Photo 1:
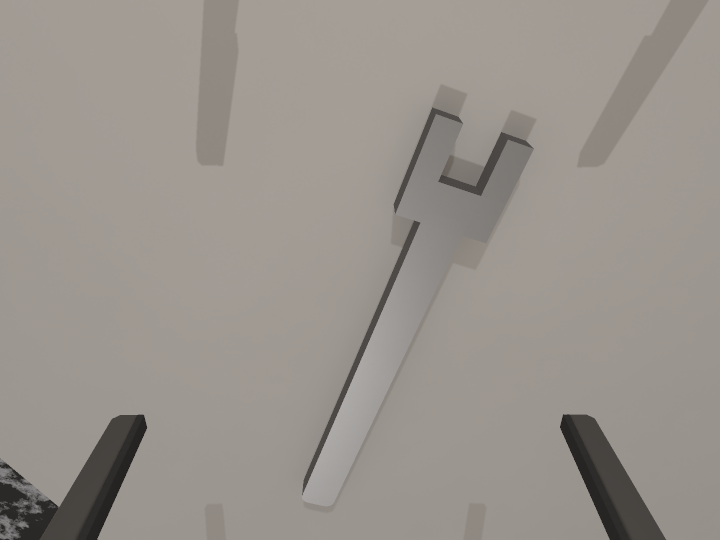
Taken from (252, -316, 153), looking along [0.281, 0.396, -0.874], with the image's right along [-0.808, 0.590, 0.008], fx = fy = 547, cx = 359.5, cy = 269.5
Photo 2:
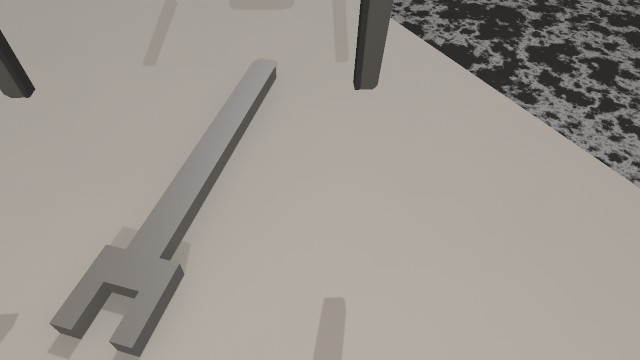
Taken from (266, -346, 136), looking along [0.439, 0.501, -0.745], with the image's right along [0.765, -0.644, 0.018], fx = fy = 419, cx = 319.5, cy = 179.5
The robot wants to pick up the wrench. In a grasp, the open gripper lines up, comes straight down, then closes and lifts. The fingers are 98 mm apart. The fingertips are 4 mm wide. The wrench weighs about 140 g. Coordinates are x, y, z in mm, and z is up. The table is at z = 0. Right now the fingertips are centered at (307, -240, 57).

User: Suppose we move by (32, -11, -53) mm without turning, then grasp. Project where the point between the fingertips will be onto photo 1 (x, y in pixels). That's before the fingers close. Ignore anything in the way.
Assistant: (255, 326)

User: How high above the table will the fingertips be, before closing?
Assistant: 4 mm

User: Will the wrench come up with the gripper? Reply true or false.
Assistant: false
